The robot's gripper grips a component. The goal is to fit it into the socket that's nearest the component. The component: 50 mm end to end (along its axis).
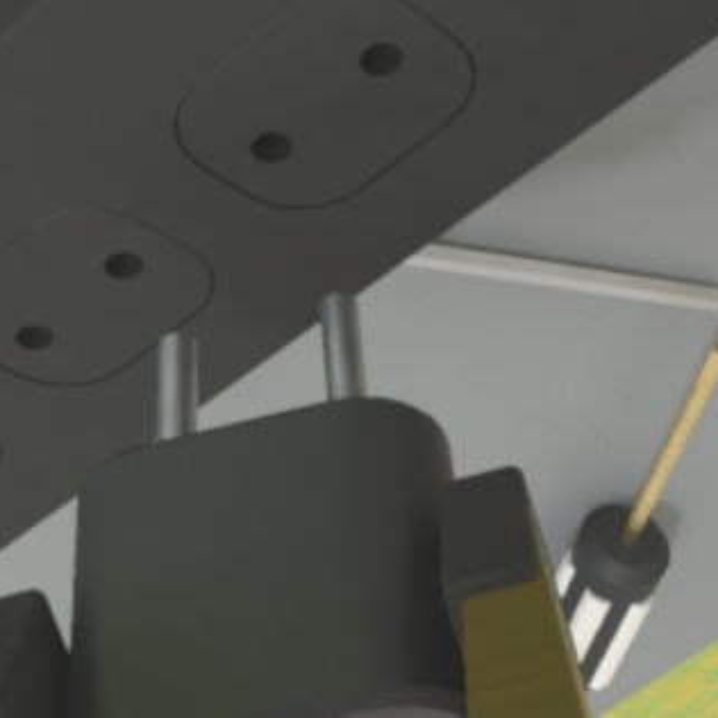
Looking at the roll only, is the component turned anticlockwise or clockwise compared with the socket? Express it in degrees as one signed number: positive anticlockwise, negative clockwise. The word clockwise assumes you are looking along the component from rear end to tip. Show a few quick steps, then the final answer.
Across its tip, its midline runs from (160, 345) to (356, 296)
Matched to the socket, that would run from (188, 368) to (330, 270)
So it's rolled about 28° clockwise
Answer: -28

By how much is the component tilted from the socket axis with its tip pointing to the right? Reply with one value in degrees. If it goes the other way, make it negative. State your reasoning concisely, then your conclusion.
Tip at (257, 321)
30 mm back along its center line: (270, 569)
If it were straight, that would be at (276, 563)
The difference has a component of 6.8 px to the left
At about 10.3 px/mm, that's 6.8 / 10.3 = 0.7 mm
Its rear end leans asin(0.7 / 30) = 1° that way, so its tip points to the right
Answer: 1

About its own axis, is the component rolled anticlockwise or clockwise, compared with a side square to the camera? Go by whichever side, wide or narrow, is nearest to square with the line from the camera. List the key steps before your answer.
Across its tip, its midline runs from (160, 345) to (356, 296)
Square to the camera, that would run from (153, 328) to (360, 314)
So it's rolled about 17° anticlockwise
Answer: anticlockwise

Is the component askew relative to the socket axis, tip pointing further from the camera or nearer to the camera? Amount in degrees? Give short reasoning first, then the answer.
If it were straight, the component would be seen about 51° from end-on
It's seen about 53° from end-on
Its rear end leans 53 - 51 = 2° further from the camera, so its tip points nearer to the camera
Answer: nearer, 2 deg

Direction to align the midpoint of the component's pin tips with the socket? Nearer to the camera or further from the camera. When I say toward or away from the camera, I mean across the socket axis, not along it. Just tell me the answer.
nearer

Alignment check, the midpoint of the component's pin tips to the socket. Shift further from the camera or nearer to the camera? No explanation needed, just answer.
nearer

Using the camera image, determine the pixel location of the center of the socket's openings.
(325, 104)

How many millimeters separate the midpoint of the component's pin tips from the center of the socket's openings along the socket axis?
25.5 mm

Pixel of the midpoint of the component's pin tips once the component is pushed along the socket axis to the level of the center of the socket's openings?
(245, 161)
